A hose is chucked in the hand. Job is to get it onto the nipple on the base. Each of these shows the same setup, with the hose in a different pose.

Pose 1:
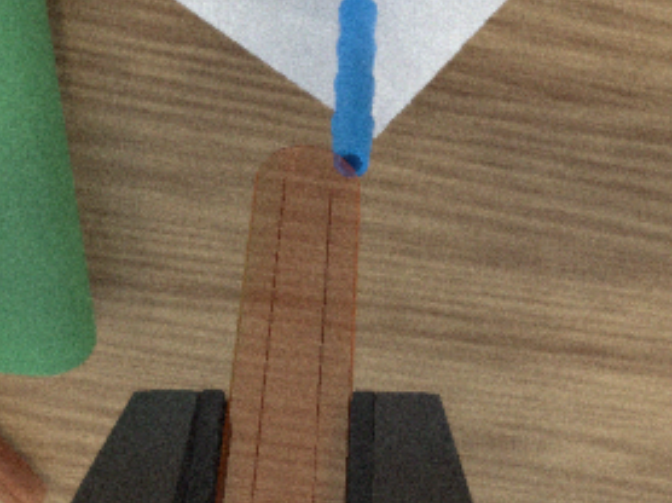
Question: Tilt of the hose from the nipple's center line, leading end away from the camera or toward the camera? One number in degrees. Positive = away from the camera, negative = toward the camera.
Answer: 0

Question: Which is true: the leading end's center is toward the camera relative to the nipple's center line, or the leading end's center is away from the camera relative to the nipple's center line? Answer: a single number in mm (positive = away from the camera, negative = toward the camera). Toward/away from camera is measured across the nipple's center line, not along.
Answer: 2
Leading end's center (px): (308, 187)
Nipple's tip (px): (350, 163)
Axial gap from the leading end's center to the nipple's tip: 2 mm

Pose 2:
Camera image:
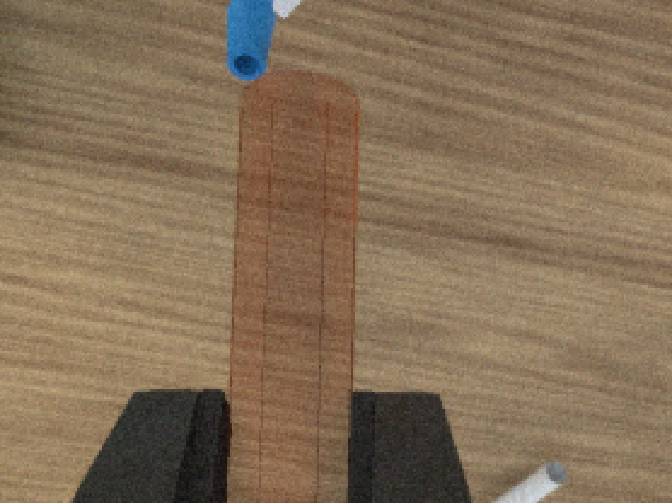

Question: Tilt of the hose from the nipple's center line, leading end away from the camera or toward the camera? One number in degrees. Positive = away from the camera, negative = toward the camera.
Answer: -16
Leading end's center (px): (300, 100)
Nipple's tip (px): (246, 65)
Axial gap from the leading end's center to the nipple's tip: 4 mm

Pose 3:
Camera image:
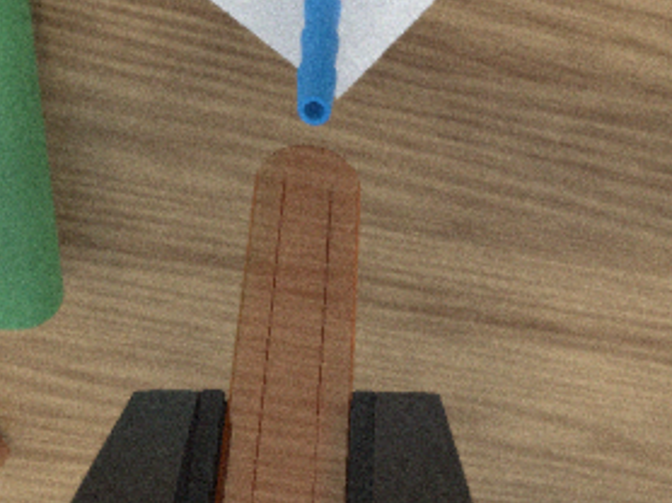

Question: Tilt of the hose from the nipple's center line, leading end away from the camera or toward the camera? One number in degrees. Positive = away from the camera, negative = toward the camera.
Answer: 0

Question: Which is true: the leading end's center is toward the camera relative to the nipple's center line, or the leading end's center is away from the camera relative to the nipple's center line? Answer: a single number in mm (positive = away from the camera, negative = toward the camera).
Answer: 0
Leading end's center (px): (308, 187)
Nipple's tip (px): (314, 111)
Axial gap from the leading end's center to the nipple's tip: 11 mm
